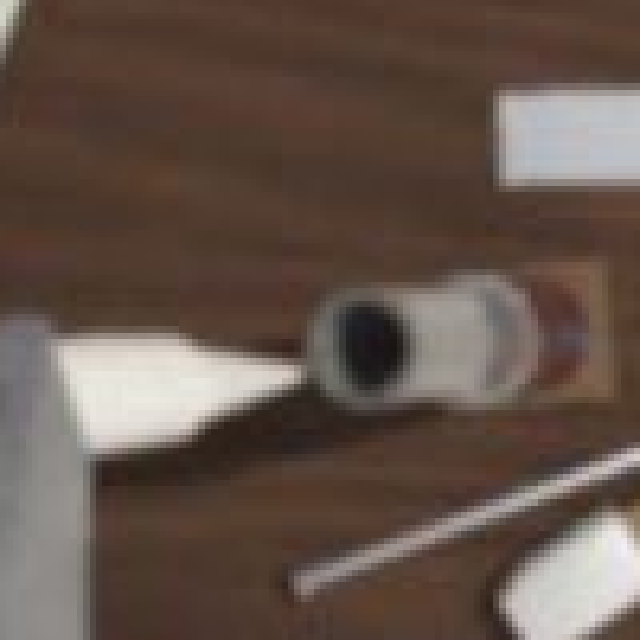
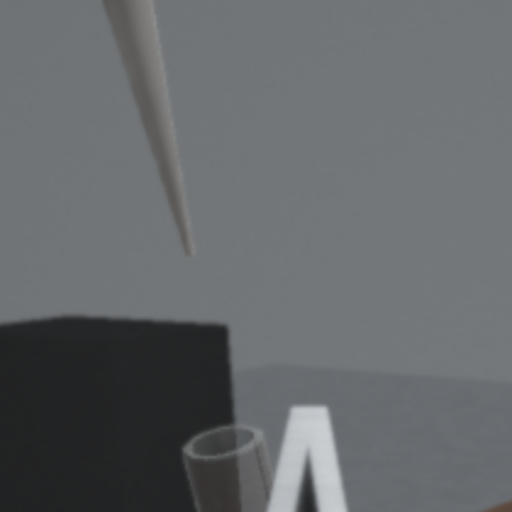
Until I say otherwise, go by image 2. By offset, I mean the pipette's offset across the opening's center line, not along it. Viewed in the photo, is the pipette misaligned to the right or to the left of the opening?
Right
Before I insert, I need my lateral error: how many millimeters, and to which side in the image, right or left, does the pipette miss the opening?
2.3 mm, right
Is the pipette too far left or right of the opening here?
right
